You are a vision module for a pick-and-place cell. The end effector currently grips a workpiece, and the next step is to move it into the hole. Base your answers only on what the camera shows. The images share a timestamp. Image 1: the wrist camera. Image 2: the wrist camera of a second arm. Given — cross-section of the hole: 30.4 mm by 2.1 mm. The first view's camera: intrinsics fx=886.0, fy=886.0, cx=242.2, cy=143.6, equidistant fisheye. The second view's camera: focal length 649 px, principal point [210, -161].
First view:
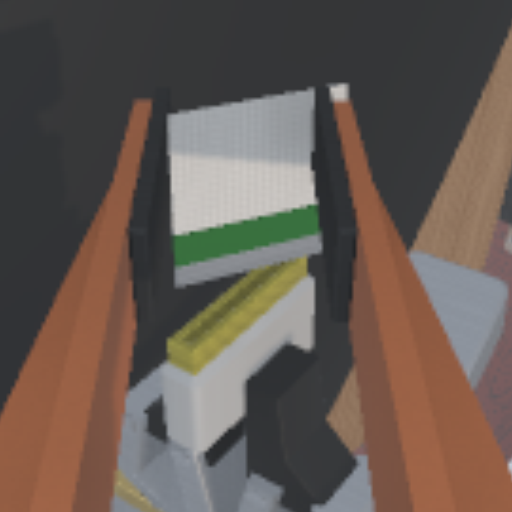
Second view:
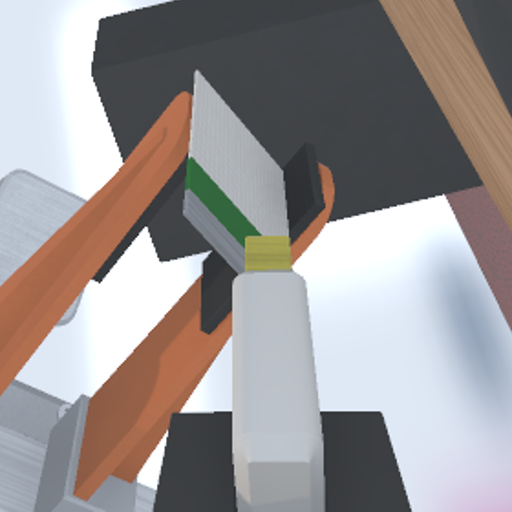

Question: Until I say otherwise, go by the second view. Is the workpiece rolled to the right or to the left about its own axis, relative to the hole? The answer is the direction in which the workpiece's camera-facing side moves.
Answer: left
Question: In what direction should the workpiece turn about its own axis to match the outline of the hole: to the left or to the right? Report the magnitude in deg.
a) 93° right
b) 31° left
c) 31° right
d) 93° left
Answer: c
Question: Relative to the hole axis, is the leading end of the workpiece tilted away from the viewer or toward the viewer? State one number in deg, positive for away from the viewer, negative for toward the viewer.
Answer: 1
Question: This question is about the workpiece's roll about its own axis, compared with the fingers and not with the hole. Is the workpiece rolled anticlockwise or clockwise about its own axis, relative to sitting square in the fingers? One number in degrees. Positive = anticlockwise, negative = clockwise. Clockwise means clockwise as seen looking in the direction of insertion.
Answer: 22
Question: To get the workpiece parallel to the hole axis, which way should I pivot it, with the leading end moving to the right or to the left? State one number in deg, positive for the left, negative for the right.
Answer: 0
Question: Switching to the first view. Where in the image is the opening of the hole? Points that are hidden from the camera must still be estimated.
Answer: [241, 294]
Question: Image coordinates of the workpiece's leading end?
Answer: [259, 266]
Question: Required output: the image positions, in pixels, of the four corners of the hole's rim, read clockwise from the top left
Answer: [181, 338], [285, 250], [295, 254], [191, 343]
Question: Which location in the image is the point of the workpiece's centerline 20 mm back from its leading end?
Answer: [259, 161]
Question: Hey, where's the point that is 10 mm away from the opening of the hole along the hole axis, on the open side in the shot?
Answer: [240, 247]
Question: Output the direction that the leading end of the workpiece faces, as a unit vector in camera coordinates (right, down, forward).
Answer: [0.00, 0.88, 0.47]
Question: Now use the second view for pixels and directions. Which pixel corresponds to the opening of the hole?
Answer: [271, 328]
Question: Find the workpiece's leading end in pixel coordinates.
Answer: [243, 275]
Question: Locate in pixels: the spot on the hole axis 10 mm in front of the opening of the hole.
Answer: [268, 260]
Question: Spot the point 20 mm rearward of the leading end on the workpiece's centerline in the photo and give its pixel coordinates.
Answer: [241, 167]
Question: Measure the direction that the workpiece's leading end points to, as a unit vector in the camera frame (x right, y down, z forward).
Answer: [-0.03, 0.33, -0.94]
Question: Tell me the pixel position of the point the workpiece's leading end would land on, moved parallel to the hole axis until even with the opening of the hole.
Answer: [243, 328]
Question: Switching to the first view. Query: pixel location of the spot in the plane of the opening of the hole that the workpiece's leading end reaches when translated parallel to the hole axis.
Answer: [259, 302]
